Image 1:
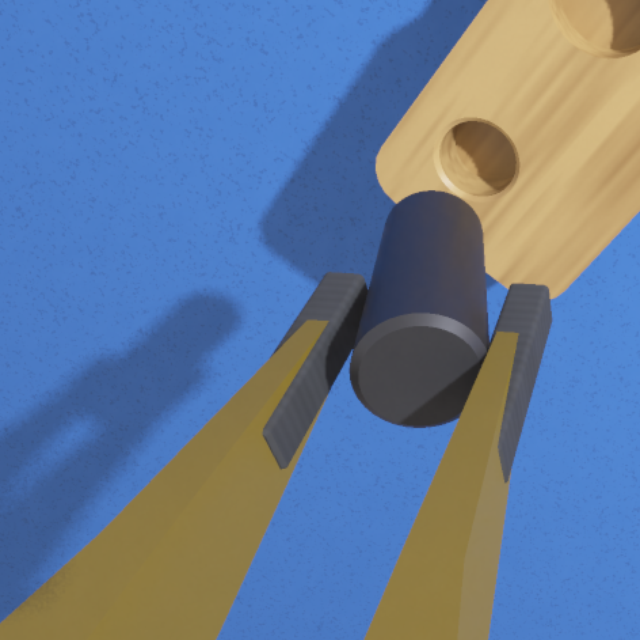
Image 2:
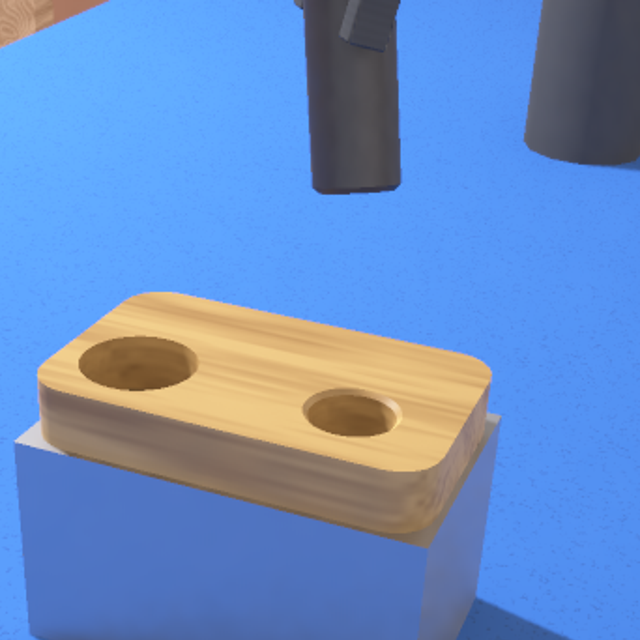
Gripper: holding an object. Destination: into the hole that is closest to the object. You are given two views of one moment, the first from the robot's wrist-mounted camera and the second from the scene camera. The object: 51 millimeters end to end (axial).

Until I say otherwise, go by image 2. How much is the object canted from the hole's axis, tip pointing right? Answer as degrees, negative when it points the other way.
6
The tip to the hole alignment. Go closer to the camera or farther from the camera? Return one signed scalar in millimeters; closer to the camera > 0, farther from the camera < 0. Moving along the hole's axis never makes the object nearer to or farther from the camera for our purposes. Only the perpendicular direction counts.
5.5
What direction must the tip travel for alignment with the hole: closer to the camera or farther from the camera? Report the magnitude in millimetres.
5.5 mm closer
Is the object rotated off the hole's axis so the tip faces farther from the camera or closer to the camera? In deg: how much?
16° closer
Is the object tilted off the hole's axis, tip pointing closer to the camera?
Yes
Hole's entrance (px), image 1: (476, 160)
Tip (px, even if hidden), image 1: (434, 233)
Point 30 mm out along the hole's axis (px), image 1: (434, 201)
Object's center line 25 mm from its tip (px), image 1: (429, 290)
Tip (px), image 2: (356, 191)
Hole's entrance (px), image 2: (352, 411)
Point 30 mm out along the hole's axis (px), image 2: (361, 282)
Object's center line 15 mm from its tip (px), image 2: (353, 113)
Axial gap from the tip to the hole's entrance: 47.0 mm
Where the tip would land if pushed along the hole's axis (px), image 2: (342, 398)
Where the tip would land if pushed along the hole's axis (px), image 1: (500, 161)
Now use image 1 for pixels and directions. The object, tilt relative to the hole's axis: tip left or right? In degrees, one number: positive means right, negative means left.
-17
